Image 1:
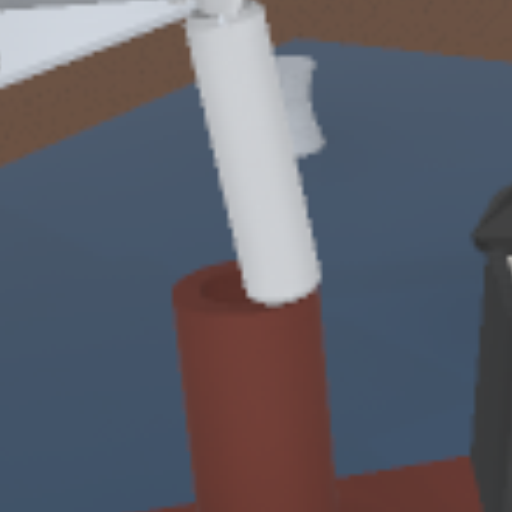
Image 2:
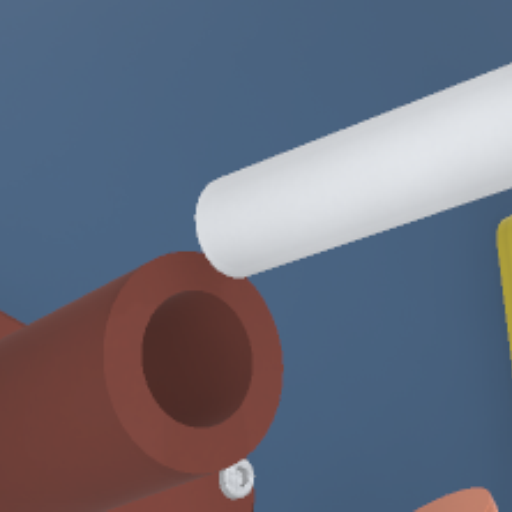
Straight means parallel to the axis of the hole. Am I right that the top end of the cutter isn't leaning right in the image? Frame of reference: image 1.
Yes
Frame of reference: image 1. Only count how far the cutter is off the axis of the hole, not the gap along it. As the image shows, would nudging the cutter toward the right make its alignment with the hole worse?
Yes
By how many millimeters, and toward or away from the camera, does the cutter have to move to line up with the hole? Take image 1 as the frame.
10.9 mm away from the camera.
